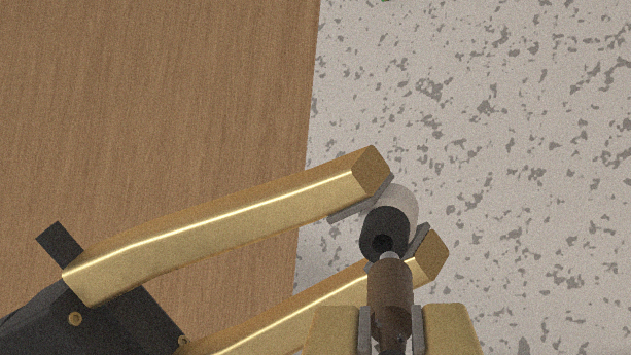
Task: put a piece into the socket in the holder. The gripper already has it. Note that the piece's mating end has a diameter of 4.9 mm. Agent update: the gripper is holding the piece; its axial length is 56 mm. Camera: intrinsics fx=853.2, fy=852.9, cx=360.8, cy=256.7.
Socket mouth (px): [383, 244]
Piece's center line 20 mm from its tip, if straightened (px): [381, 300]

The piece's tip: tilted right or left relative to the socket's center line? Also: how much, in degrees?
5.3 degrees left

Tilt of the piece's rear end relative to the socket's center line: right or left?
Right

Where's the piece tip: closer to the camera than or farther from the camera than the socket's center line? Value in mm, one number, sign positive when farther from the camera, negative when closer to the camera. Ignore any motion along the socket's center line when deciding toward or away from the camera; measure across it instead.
1.0

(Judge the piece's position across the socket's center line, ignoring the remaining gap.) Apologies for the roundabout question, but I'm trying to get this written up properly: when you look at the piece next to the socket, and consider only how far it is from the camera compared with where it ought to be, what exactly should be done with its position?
Move it closer to the camera
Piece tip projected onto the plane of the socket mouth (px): [391, 249]
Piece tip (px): [389, 260]
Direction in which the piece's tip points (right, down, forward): [0.02, -0.43, 0.90]

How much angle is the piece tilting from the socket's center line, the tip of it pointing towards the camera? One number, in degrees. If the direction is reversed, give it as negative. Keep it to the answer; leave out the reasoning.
-1.1
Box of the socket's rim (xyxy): [372, 234, 393, 254]
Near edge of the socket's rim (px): [385, 234]
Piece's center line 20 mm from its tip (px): [390, 300]
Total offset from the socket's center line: 2.5 mm
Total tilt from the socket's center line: 5.4 degrees
